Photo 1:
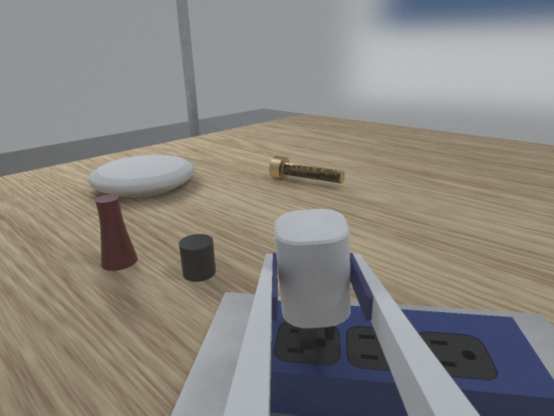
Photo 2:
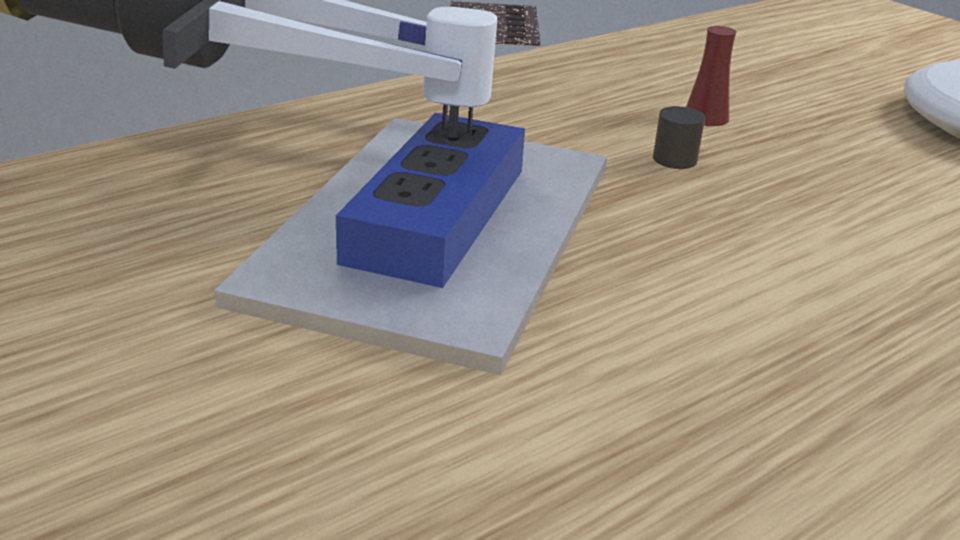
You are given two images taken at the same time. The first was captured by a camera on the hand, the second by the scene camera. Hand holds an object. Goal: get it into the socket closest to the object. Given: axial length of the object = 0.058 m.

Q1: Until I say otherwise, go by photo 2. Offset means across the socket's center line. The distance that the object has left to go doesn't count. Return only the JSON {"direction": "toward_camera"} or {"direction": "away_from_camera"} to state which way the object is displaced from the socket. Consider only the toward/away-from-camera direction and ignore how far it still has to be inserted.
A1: {"direction": "toward_camera"}
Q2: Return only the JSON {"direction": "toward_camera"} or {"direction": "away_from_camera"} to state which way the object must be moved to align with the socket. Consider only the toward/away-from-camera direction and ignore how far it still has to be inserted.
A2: {"direction": "away_from_camera"}
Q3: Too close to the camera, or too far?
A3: Too close.
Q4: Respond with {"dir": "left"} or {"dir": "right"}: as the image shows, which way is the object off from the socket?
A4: {"dir": "left"}
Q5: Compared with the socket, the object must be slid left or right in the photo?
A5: Right
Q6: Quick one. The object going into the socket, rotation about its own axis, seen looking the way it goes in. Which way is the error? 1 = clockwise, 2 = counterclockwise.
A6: 2
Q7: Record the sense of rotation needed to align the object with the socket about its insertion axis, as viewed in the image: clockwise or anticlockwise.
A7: clockwise
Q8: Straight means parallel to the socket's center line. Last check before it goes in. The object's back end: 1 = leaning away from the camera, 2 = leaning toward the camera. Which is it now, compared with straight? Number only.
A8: 1
